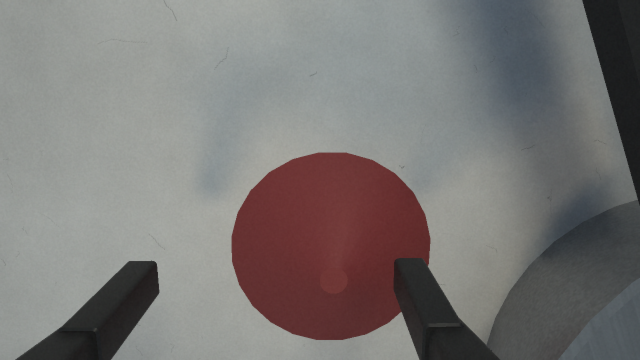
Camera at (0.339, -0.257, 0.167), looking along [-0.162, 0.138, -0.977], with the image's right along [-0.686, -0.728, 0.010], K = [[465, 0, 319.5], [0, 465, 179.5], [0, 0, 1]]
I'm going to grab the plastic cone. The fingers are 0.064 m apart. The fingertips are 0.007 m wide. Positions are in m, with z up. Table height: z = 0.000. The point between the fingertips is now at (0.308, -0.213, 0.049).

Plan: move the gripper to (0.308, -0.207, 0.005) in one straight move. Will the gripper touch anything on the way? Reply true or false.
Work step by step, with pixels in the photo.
Path of the gripper's tip: (276, 276) to (275, 237)
Height above the table: 0.049 m to 0.005 m
After 0.031 m, a finger hits the plastic cone at (372, 257).
Answer: true
